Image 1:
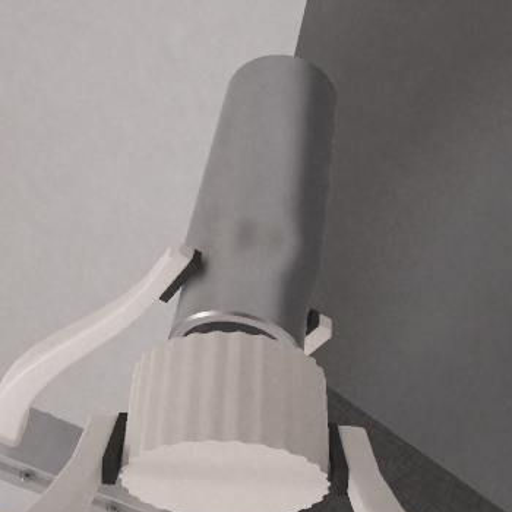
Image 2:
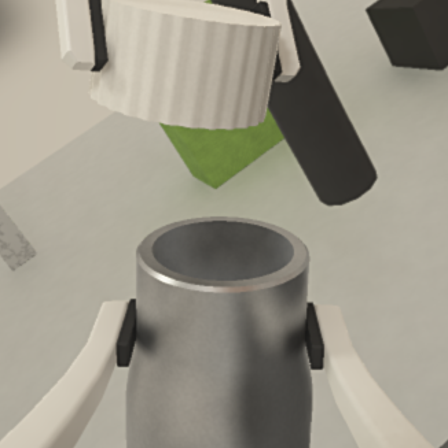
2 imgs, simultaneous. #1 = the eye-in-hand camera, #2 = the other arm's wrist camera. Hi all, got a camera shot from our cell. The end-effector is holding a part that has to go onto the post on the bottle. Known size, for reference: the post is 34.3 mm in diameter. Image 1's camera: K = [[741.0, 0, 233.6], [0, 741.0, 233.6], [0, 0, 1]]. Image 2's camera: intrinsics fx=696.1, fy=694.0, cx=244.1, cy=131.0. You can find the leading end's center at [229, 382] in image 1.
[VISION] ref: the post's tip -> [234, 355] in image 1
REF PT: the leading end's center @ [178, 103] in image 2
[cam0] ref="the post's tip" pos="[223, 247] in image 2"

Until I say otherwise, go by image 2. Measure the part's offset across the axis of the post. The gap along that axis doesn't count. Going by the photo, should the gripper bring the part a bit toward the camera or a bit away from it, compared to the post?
A bit toward the camera, 24.0 mm.

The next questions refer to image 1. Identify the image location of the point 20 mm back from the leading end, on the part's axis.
[224, 478]

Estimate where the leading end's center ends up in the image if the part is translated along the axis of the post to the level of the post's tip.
[246, 292]

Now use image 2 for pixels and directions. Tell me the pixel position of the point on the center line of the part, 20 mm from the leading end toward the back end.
[191, 13]

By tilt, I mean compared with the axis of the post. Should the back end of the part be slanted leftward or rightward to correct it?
It should be slanted leftward.

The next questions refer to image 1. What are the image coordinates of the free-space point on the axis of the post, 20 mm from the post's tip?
[221, 426]

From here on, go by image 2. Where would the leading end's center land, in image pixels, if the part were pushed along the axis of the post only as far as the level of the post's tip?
[177, 203]

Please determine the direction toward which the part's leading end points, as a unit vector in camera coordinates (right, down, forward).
[-0.16, 0.95, 0.25]

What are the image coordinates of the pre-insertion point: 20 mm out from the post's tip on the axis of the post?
[225, 151]

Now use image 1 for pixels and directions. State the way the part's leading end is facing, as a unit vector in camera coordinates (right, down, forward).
[0.04, -0.77, 0.64]
